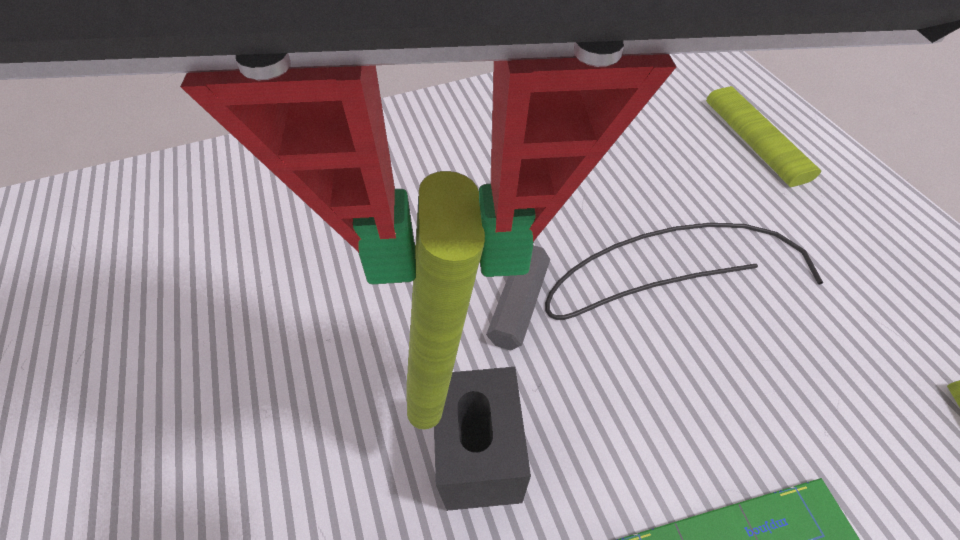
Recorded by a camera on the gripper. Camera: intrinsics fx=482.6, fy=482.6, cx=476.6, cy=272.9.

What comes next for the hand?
Swing the held piece's upper end 9° to the left, pivoting on its lower end. Move the held piece 15.3 mm to the right and 6.0 mm nearer to the camera. Then slide it straight in.
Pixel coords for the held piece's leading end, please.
[424, 396]
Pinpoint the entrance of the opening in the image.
[474, 420]
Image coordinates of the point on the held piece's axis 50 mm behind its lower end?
[435, 321]
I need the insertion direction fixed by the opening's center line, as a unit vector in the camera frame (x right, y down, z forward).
[0.02, 0.57, 0.82]
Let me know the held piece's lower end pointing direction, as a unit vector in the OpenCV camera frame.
[-0.14, 0.57, 0.81]
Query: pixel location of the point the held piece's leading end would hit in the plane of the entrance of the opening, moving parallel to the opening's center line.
[429, 413]
